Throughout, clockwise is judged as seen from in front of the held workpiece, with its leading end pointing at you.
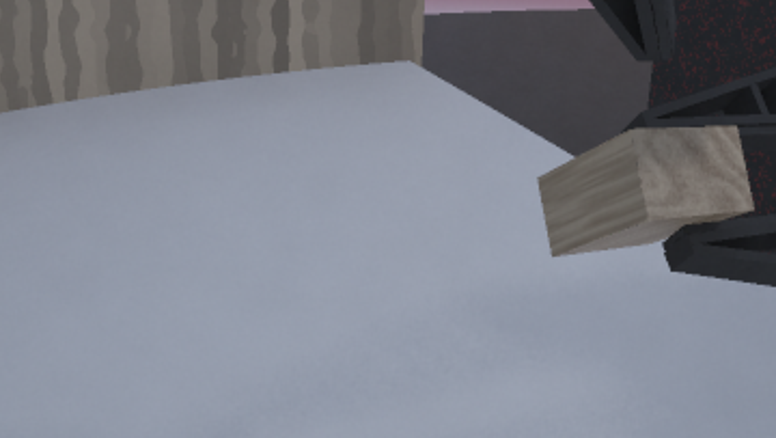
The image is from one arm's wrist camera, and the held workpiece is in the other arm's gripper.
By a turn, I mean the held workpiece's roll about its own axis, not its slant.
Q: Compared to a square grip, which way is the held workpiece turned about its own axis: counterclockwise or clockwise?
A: Clockwise
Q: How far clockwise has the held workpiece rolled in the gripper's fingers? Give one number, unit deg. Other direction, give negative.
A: 14
